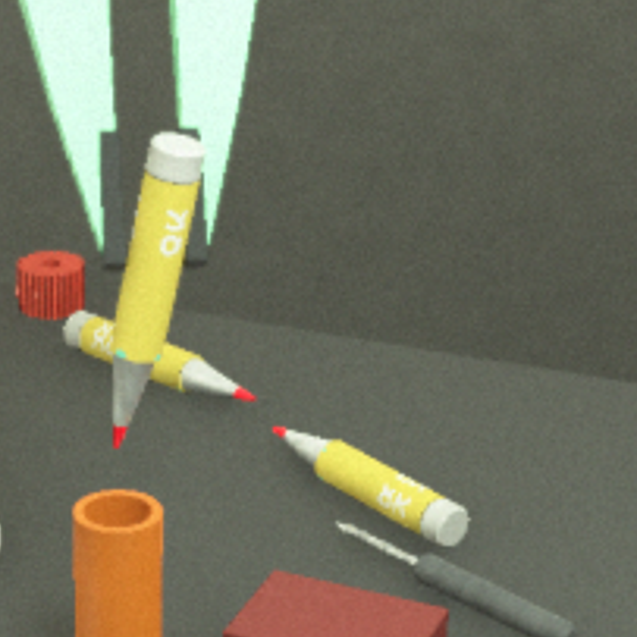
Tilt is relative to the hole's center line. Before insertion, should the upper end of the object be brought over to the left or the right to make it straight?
left
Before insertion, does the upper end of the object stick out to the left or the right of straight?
right
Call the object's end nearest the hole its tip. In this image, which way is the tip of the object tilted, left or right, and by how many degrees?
Left, 11.0 degrees
